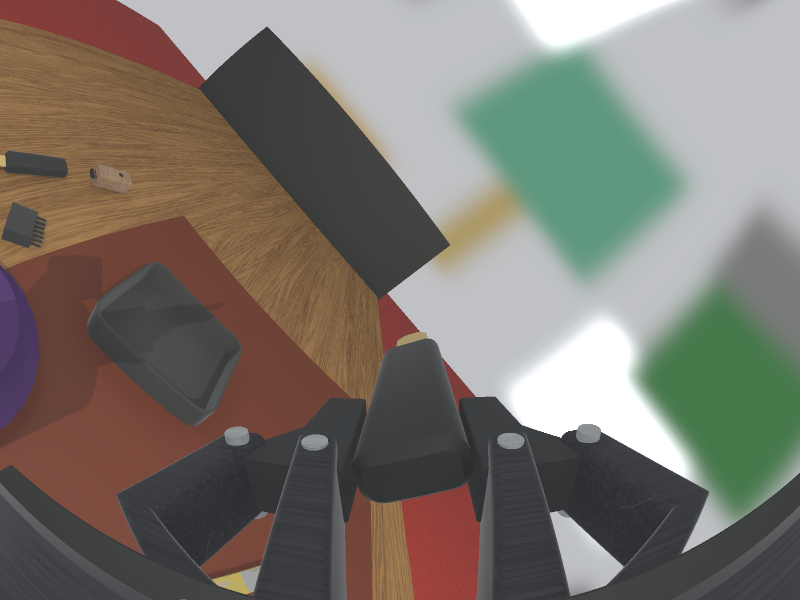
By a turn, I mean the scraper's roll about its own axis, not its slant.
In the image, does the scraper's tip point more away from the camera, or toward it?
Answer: Away

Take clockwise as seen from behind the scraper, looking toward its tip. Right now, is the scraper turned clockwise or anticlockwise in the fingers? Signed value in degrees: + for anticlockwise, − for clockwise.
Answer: 16

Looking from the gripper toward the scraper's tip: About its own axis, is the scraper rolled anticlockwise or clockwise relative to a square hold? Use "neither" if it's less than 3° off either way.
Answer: Anticlockwise

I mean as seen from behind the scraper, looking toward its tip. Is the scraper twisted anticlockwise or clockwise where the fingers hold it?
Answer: Anticlockwise
